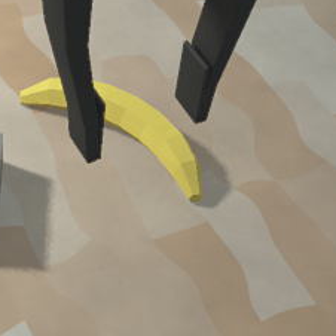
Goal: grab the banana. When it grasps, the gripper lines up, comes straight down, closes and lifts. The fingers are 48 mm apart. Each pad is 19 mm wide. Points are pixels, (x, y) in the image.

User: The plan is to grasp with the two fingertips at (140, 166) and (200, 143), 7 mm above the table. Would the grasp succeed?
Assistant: Yes
